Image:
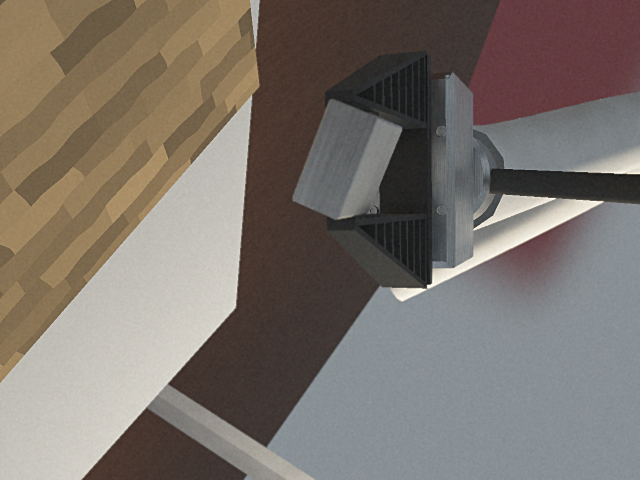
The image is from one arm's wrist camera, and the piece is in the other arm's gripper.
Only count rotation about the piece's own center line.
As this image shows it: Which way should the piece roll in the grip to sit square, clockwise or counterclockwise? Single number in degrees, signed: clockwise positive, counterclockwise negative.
-23.7
